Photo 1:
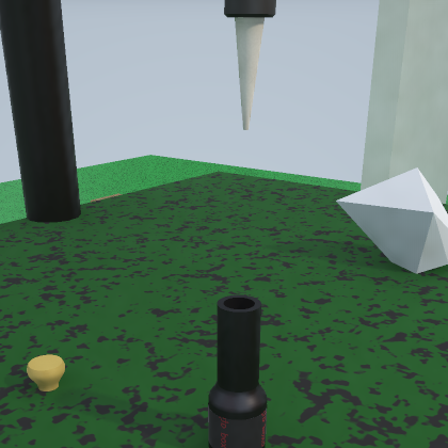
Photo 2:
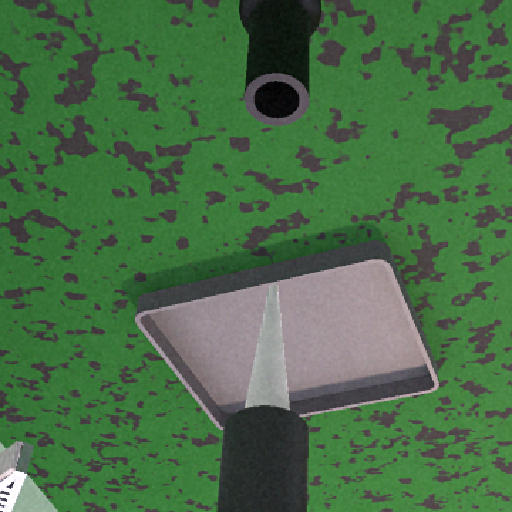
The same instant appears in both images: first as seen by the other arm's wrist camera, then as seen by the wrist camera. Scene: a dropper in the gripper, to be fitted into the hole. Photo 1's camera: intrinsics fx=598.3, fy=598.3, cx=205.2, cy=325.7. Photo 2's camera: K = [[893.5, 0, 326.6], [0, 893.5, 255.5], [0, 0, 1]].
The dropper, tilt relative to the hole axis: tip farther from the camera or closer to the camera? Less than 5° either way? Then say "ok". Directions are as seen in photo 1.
ok
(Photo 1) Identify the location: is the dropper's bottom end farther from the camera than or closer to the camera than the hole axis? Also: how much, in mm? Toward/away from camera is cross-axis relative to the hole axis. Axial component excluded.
closer, 0.1 mm
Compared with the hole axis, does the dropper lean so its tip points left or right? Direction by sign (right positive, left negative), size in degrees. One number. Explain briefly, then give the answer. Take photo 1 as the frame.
Tip at [245, 129]
30 mm back along its center line: [248, 42]
If it were straight, that would be at [247, 42]
The difference has a component of 1.3 px right
At about 2.8 px/mm, that's 1.3 / 2.8 = 0.5 mm
Its tail end leans asin(0.5 / 30) = 1° that way, so its tip points left
Answer: -1
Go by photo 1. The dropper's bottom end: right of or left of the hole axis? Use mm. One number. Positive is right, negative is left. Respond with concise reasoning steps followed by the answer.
Tip at [245, 129], hole at [239, 303]
Gap along the axis ≈ 71.6 mm
Pushed straight in, it lands at [242, 303]
Its miss has a component of 3.4 px right
Scale that way ≈ 2.33 px/mm
Offset = 3.4 / 2.33 = 1.5 mm
Answer: 1.5
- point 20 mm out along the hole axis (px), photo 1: [239, 259]
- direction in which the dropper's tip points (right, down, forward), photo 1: [-0.01, 0.89, 0.45]
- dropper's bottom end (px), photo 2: [273, 286]
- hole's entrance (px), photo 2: [276, 100]
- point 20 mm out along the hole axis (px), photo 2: [274, 144]
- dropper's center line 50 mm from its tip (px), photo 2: [263, 477]
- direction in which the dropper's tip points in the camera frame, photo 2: [0.00, -0.76, 0.65]
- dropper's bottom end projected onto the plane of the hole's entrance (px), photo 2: [280, 103]
